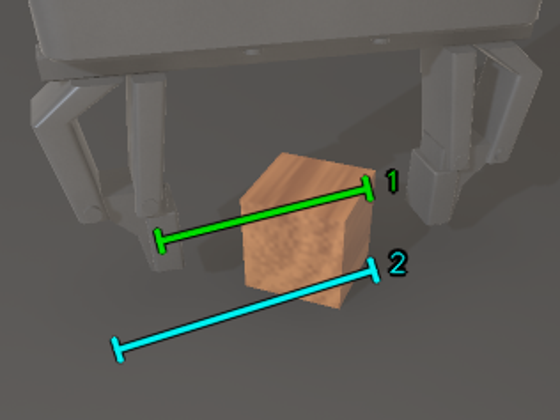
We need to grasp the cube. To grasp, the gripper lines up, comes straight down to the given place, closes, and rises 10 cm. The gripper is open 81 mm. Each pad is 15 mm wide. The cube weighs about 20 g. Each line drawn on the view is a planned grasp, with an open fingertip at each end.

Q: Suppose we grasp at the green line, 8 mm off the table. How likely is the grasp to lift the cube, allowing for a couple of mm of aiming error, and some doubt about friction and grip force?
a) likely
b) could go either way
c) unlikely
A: c
